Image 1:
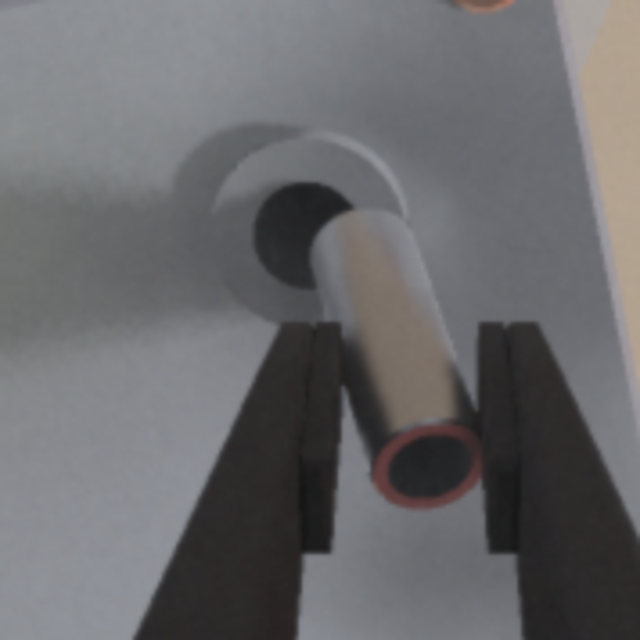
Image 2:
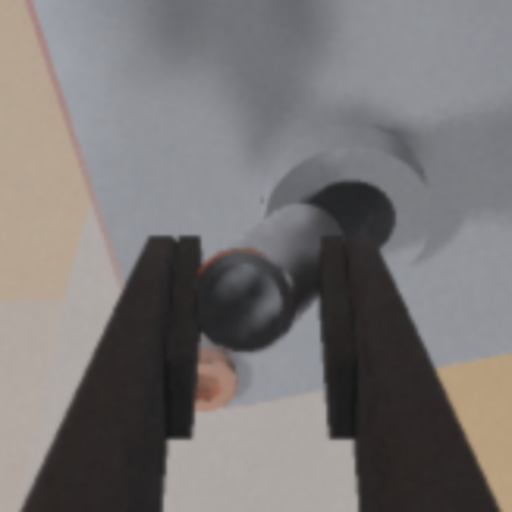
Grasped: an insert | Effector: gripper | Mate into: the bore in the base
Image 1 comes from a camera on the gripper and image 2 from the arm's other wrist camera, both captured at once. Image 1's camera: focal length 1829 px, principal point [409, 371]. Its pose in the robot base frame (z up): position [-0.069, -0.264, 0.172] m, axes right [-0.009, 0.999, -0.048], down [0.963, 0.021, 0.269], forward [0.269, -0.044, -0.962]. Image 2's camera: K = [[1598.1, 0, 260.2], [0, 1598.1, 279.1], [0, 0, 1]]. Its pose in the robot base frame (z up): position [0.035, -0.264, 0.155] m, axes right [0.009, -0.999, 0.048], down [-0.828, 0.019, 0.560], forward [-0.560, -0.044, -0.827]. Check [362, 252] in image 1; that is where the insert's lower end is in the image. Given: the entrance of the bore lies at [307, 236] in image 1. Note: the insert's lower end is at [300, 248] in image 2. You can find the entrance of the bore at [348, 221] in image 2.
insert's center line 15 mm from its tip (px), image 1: [401, 376]
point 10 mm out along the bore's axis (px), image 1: [293, 263]
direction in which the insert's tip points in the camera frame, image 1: [-0.20, -0.62, 0.76]
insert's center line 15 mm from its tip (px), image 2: [267, 279]
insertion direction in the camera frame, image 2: [-0.05, -0.56, 0.83]
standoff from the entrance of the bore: 4.8 mm
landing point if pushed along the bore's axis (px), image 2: [297, 220]
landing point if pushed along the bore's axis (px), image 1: [367, 240]
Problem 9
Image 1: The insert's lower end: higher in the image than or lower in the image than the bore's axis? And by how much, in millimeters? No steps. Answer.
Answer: 0.3 mm lower
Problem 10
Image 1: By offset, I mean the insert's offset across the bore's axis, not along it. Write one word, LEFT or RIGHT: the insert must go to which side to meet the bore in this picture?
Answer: LEFT
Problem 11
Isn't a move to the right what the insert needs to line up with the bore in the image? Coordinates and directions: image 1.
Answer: No
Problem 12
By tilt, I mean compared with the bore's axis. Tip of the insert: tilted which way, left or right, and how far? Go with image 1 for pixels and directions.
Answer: 14° to the left
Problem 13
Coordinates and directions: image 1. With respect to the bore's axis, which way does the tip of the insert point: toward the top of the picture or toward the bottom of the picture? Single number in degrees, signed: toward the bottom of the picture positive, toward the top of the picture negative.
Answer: -23
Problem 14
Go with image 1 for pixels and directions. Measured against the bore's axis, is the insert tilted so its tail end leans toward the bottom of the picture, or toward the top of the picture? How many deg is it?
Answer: 23° down
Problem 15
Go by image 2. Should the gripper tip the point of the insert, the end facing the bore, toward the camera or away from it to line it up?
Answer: Toward the camera
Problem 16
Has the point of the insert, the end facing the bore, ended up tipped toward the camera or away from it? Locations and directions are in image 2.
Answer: Away from it
